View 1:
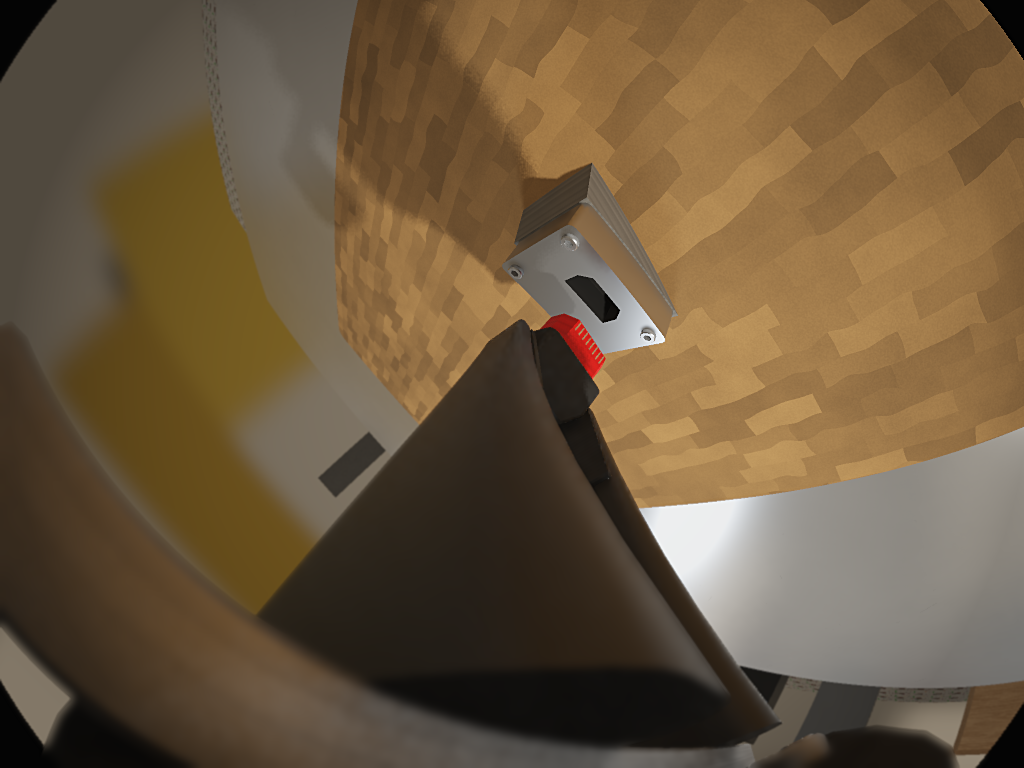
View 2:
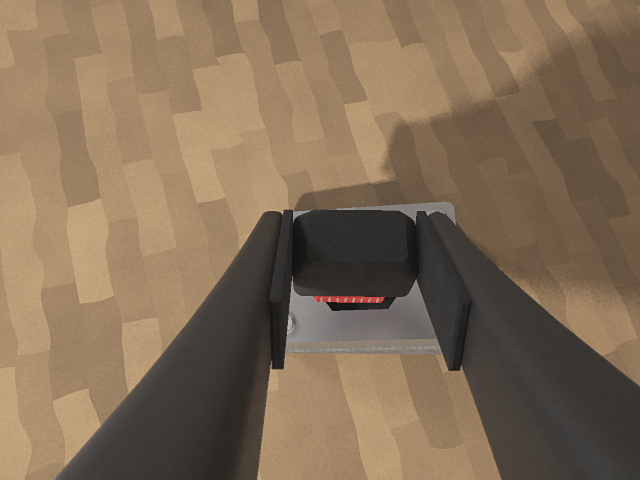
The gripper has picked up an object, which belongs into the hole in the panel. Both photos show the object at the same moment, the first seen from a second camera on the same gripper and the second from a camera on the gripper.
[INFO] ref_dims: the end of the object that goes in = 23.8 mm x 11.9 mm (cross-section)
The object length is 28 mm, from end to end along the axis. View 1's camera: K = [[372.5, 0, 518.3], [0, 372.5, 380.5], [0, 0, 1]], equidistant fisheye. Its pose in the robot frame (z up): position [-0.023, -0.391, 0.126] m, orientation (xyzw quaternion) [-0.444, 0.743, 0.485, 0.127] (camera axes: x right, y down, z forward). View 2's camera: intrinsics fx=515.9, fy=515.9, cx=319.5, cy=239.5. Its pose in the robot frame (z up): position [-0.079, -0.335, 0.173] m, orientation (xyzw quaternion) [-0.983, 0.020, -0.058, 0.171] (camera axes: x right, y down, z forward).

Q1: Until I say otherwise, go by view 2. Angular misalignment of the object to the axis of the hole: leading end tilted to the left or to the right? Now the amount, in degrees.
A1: 10° left
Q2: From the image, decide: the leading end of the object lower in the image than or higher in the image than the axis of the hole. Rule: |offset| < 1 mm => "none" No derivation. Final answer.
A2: lower
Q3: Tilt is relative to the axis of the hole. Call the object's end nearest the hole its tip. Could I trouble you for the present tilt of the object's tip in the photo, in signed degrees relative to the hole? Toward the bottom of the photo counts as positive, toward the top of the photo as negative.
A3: +5°
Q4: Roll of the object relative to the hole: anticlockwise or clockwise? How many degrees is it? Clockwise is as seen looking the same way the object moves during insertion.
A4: 0°
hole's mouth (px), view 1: (595, 298)
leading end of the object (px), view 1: (581, 341)
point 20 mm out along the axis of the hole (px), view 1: (575, 337)
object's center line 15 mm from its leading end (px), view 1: (556, 370)
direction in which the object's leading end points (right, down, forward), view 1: [0.61, -0.68, 0.39]
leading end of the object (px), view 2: (348, 281)
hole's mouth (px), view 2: (359, 290)
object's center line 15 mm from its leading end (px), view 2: (352, 259)
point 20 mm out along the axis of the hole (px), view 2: (352, 272)
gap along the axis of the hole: 2.1 cm
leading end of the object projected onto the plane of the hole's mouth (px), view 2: (356, 299)
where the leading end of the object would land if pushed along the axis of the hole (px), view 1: (602, 298)
